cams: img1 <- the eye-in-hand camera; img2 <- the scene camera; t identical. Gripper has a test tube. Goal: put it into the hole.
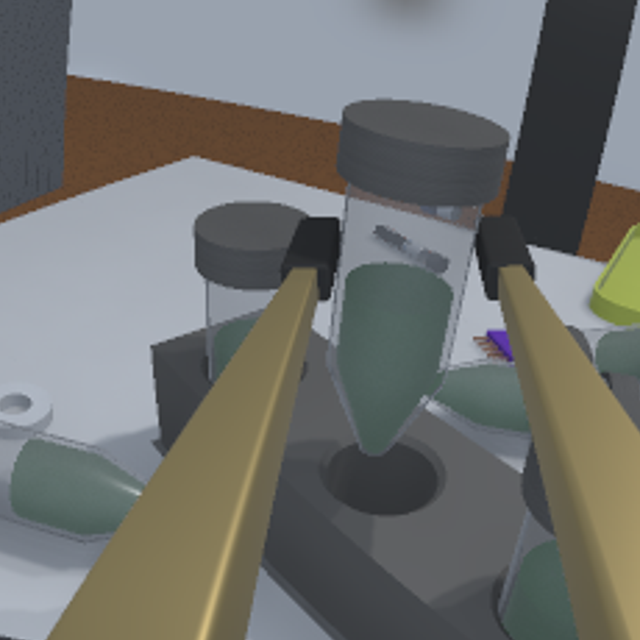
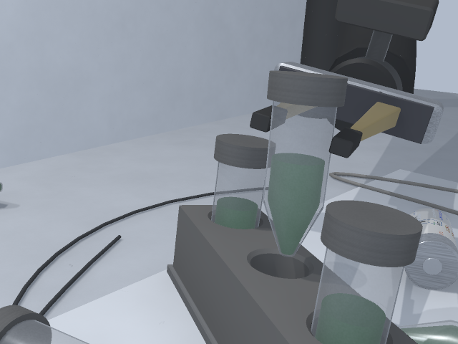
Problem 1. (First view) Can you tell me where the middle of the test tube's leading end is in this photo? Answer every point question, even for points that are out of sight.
[373, 447]
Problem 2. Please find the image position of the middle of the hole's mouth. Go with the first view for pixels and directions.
[383, 470]
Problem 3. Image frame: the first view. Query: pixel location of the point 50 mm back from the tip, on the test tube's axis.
[401, 275]
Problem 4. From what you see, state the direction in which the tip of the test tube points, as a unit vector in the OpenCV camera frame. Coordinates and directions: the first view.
[-0.15, 0.90, 0.41]
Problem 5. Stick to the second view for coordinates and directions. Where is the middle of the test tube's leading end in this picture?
[287, 253]
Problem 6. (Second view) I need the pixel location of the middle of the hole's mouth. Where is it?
[280, 262]
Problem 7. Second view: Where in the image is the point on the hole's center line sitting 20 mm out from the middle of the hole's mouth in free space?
[286, 224]
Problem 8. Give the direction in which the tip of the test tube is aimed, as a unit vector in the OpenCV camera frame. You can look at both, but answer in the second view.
[-0.08, 0.96, 0.26]
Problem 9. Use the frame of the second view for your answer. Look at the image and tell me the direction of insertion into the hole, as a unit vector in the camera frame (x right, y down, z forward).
[-0.12, 0.95, 0.27]
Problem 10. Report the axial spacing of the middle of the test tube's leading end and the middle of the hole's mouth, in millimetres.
6.2 mm
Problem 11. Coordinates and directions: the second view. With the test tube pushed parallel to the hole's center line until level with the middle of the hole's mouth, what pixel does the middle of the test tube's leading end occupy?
[285, 265]
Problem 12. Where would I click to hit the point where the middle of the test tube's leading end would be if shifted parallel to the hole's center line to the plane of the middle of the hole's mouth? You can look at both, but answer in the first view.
[371, 465]
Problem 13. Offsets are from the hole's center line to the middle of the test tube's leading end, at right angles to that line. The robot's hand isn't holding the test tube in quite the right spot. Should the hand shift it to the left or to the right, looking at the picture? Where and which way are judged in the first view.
It should shift it to the right.
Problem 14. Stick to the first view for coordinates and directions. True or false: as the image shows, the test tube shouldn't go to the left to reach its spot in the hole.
True
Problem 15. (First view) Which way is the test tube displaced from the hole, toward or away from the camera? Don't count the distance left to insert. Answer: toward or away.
away
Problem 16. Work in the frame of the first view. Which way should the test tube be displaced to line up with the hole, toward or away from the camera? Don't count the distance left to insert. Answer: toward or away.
toward
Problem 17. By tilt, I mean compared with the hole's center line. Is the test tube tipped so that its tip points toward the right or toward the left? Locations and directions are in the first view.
Its tip points toward the left.
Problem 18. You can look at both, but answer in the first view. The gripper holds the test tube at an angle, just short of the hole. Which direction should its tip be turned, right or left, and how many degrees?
Right, 3 degrees
